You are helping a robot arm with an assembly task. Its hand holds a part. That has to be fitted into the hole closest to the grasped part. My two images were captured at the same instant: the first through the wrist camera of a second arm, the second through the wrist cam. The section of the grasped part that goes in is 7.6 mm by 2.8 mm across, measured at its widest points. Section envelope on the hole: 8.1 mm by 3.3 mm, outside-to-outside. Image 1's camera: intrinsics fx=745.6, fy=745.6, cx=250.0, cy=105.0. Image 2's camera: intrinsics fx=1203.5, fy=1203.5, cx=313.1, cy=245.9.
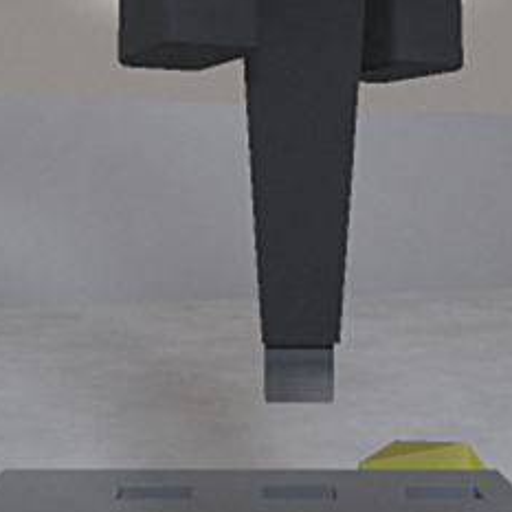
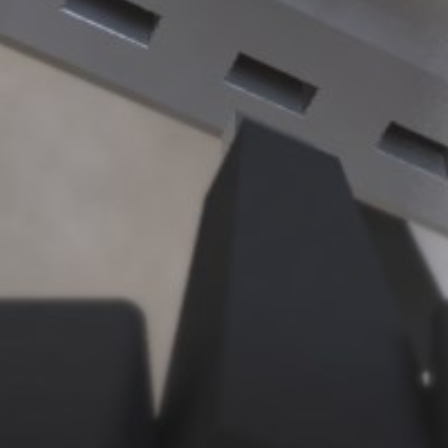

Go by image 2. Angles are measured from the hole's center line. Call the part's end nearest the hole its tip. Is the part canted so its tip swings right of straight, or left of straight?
Left
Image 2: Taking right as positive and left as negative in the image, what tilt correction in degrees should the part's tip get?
2.5°
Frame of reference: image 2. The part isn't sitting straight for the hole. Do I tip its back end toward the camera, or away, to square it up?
Away
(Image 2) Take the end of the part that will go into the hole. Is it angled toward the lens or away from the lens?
Away from the lens
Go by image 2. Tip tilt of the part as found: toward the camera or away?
As found, the tip is tilted 5.6° away from the camera.
